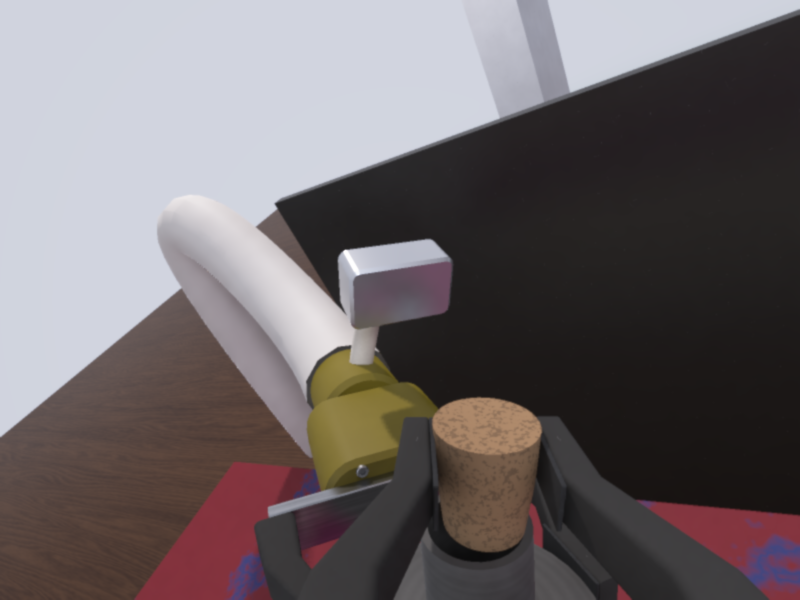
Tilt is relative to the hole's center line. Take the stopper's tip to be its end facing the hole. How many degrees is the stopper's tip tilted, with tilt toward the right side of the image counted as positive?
-3.6°

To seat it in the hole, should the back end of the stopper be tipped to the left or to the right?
left

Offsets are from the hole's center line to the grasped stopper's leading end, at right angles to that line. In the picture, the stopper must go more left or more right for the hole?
More left
